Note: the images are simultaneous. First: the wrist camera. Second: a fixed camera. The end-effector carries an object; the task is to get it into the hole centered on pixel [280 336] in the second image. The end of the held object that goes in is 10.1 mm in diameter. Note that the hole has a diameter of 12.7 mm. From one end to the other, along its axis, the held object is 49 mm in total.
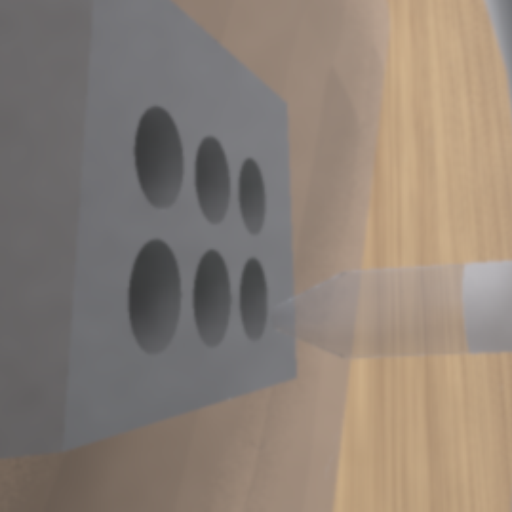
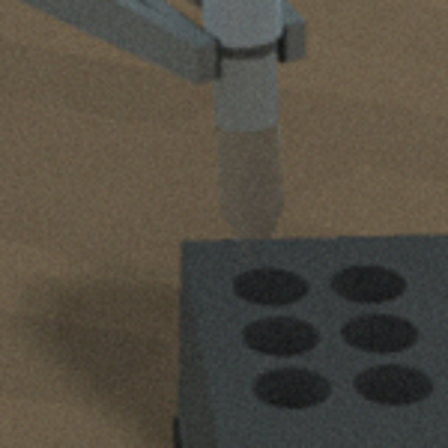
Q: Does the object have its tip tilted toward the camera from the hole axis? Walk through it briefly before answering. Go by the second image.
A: Tip at [254, 257]
30 mm back along its center line: [246, 84]
If it were straight, that would be at [259, 89]
The difference has a component of 5.0 px away from the camera
At about 2.91 px/mm, that's 5.0 / 2.91 = 1.7 mm
Its rear end leans asin(1.7 / 30) = 3° that way, so its tip points toward the camera
Answer: yes
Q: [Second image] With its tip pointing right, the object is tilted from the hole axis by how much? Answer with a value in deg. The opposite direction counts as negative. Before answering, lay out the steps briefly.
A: Tip at [254, 257]
30 mm back along its center line: [246, 84]
If it were straight, that would be at [259, 89]
The difference has a component of 13.6 px left
At about 6.41 px/mm, that's 13.6 / 6.41 = 2.1 mm
Its rear end leans asin(2.1 / 30) = 4° that way, so its tip points right
Answer: 4
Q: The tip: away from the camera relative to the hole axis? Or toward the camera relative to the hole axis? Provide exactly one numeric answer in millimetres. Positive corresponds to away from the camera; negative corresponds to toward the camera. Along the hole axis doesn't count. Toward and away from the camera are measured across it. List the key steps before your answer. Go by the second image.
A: The second image: tip at [254, 257], hole at [280, 336]
The first image: tip at [275, 317], hole at [213, 297]
Let g be the gap along the axis, d the offset away from the second image's camera, and s the offset to the right in the second image
s ≈ -4.5 mm
In the second image it looks 12.6 mm out along the axis: 0.86 g + 0.5 d = 12.6
In the first image it looks 7.2 mm out along the axis: 0.92 g - 0.37 d + 0.07 s = 7.2
Solving: g = 10.8 mm, d = 6.6 mm
Answer: 6.6
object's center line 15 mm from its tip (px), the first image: [393, 311]
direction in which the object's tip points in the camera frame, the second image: [0.02, 0.88, 0.48]
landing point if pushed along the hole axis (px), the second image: [253, 315]
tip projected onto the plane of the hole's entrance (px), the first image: [190, 328]
